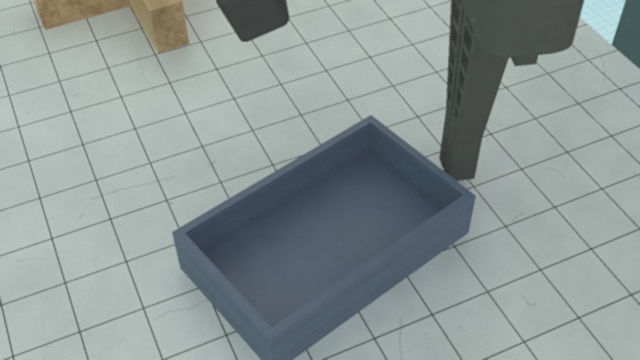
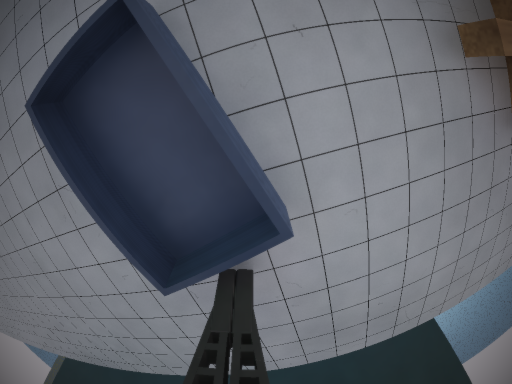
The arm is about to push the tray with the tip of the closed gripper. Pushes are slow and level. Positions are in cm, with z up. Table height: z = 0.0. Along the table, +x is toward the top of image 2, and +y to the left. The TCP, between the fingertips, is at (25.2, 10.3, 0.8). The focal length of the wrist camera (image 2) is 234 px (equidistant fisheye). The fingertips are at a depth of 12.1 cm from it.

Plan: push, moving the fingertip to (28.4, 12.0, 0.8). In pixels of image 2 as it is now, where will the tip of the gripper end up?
(201, 229)

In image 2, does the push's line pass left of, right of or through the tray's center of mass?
Through it

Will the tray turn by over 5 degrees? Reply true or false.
false

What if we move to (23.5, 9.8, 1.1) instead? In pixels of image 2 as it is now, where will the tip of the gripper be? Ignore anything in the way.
(248, 303)
